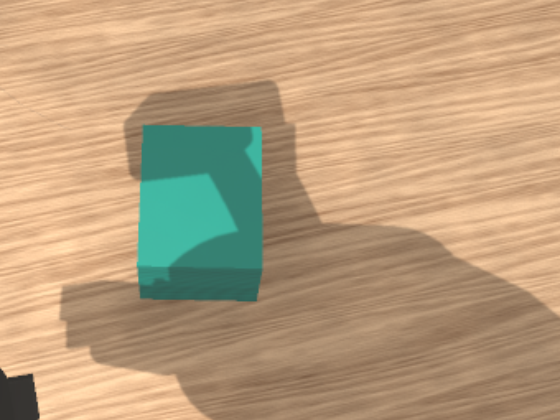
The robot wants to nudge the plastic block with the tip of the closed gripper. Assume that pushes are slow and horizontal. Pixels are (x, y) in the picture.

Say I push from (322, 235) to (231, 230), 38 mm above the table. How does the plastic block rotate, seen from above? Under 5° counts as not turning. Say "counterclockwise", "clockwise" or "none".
clockwise
